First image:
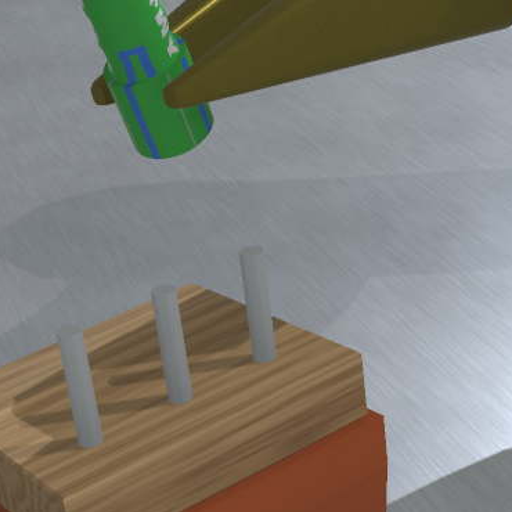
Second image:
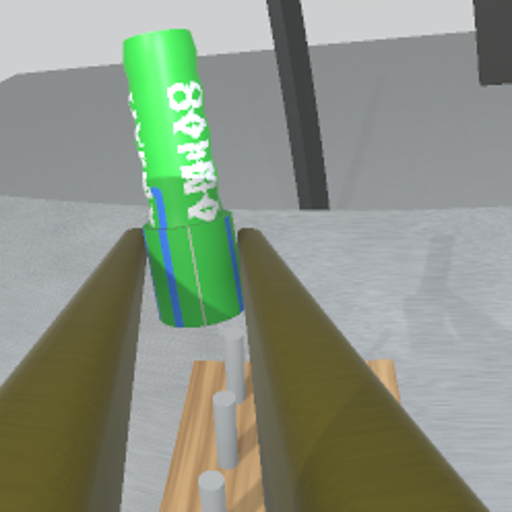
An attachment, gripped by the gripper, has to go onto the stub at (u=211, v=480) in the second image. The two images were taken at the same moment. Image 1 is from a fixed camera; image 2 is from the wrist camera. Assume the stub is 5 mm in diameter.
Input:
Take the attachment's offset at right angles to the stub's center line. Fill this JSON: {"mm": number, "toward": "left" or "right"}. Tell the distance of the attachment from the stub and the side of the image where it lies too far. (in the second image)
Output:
{"mm": 1.2, "toward": "right"}
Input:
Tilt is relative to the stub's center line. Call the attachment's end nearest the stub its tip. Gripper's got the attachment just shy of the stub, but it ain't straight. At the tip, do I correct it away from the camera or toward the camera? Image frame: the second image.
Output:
Away
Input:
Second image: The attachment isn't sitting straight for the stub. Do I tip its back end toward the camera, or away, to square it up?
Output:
Toward
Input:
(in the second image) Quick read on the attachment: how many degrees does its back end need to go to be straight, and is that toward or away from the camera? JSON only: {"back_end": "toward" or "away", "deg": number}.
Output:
{"back_end": "toward", "deg": 21}
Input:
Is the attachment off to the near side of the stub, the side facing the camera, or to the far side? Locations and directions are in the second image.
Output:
far
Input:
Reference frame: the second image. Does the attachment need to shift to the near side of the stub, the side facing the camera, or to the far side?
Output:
near
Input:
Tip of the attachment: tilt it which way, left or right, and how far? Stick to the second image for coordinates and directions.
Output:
5° to the left
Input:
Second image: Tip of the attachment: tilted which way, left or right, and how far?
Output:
5° to the right
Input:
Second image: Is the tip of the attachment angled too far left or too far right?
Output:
Too far right
